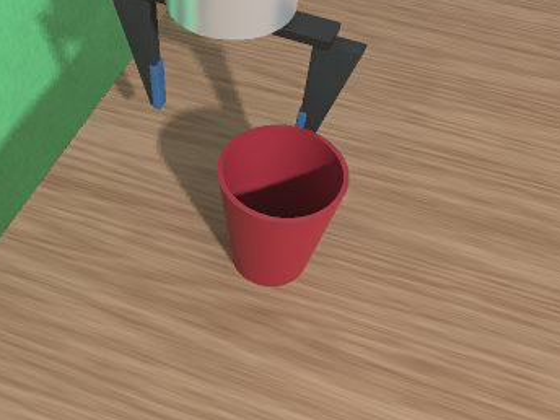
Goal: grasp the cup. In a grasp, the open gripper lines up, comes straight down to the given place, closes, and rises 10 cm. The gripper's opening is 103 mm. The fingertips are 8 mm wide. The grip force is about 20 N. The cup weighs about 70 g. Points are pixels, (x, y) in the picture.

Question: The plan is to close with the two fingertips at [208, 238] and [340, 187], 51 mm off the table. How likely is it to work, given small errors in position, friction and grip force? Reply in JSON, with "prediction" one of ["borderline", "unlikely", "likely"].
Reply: {"prediction": "likely"}
